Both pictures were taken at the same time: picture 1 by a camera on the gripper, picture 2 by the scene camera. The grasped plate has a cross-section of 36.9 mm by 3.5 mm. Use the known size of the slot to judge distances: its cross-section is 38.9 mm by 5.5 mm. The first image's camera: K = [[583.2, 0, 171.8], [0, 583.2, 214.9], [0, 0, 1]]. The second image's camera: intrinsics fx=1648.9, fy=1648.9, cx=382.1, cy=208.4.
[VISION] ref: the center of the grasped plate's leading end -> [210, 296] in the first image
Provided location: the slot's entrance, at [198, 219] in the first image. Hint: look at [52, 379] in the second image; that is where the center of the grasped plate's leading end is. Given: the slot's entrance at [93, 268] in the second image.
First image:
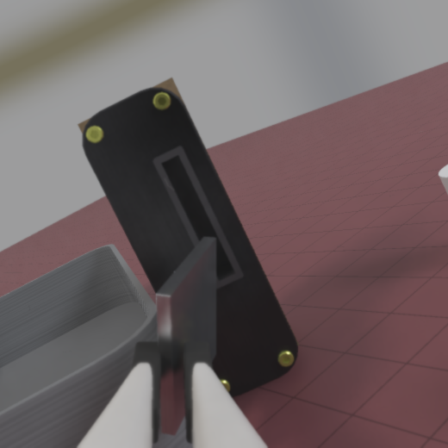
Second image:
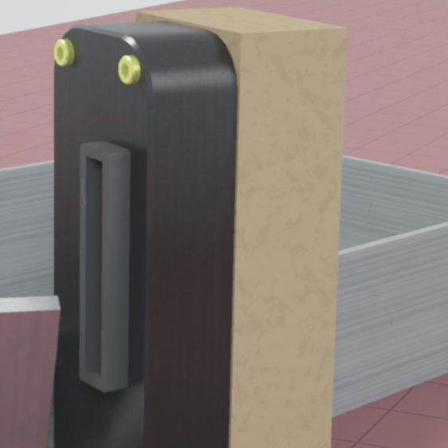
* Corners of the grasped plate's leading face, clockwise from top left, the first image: [204, 236], [216, 237], [216, 353], [205, 351]
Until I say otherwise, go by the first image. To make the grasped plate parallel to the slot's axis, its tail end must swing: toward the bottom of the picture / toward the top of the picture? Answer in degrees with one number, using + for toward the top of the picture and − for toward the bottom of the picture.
9
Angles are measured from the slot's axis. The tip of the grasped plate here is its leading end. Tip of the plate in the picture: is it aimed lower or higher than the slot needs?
higher
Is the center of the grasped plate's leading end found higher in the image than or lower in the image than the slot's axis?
Lower
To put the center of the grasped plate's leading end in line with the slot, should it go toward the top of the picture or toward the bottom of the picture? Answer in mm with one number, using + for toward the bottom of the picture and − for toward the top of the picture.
-22
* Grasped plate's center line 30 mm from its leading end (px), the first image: [177, 348]
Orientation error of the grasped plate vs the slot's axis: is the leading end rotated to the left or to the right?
Right
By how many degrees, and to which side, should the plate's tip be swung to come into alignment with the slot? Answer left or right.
19 degrees, left
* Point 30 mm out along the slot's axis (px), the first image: [203, 240]
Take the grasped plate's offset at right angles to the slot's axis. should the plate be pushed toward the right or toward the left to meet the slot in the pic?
toward the left
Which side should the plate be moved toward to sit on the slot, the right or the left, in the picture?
left
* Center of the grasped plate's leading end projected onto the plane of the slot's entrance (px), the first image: [209, 292]
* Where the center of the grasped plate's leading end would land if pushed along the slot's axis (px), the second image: [73, 375]
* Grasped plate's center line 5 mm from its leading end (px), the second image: [23, 381]
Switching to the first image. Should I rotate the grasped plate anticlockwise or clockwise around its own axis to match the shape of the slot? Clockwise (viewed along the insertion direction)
Anticlockwise
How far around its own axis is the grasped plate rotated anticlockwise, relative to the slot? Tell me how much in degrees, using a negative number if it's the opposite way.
-26
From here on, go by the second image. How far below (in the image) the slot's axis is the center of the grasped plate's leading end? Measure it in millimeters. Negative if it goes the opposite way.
18
